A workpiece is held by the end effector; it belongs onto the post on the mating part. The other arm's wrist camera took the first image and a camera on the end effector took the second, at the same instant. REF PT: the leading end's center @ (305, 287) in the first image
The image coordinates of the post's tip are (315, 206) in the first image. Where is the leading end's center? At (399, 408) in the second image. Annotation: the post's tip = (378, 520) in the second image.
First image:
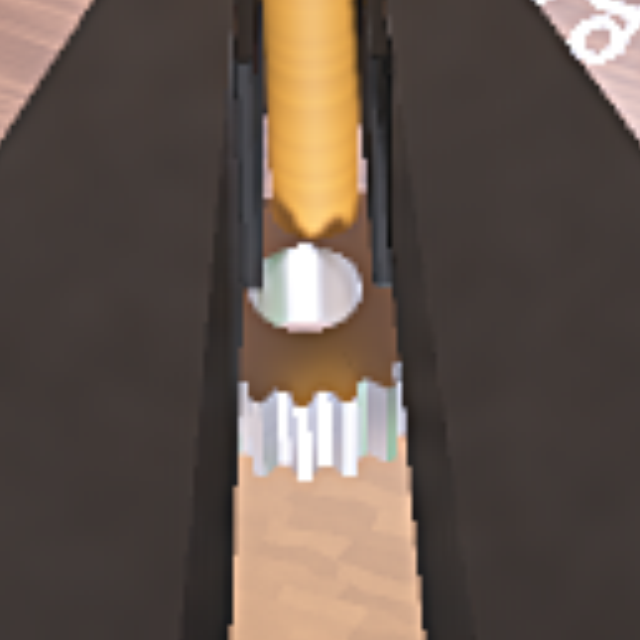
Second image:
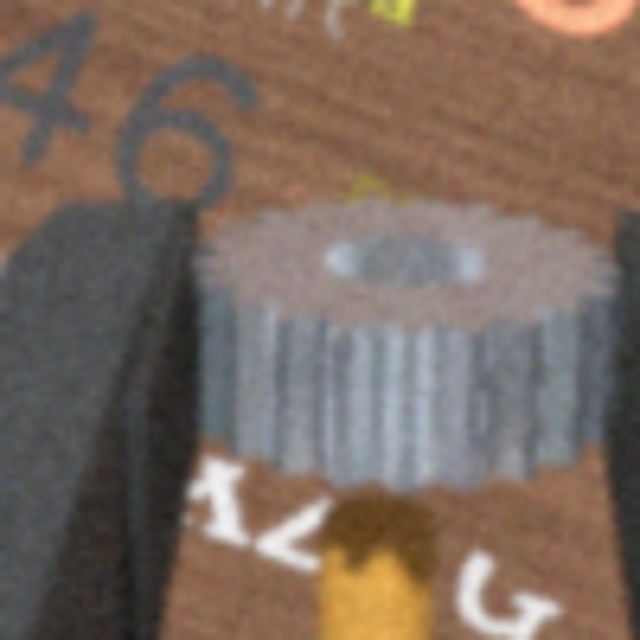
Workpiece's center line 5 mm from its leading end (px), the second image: (402, 328)
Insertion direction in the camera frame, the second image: [-0.03, 0.94, 0.33]
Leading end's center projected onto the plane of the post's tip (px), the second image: (395, 531)
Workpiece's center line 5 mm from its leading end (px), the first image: (306, 328)
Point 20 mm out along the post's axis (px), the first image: (320, 370)
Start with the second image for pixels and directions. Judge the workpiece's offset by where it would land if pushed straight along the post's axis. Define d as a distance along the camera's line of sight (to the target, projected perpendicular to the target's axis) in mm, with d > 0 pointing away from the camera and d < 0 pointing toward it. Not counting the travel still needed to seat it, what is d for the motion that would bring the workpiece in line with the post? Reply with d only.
1.5
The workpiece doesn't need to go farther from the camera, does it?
Yes, it does.
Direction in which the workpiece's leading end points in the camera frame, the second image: [-0.03, 0.94, 0.33]
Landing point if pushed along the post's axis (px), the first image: (303, 220)
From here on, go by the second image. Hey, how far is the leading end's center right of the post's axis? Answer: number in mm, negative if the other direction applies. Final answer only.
1.0
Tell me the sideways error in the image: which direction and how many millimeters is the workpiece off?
Right, 1.0 mm
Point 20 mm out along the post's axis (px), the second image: (389, 200)
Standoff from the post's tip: 7.8 mm
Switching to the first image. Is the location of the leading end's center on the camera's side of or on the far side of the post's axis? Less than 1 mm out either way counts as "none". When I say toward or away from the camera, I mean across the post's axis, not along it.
Camera's side
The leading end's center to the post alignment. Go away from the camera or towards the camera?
Away
